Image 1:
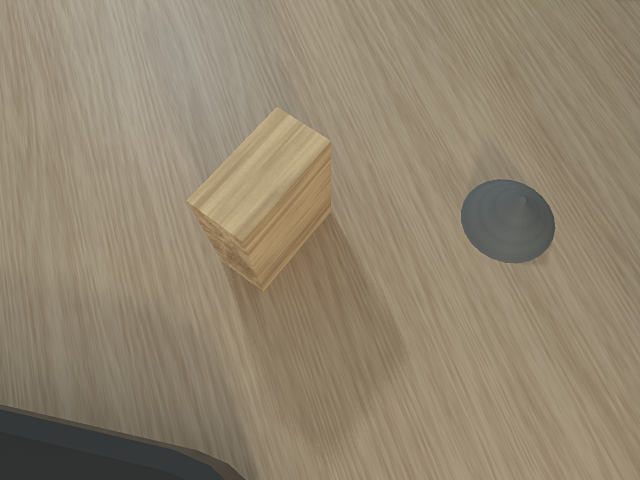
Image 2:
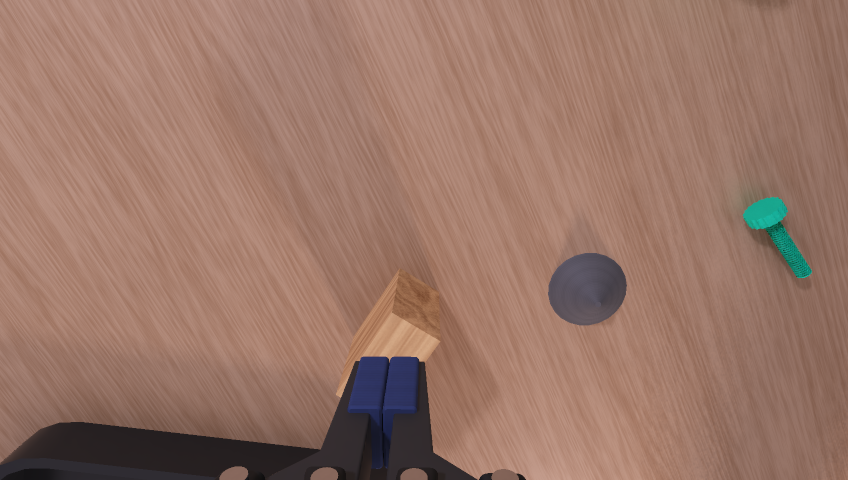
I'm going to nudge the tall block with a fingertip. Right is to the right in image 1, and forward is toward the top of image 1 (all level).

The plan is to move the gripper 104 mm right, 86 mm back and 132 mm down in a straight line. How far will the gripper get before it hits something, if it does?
All the way
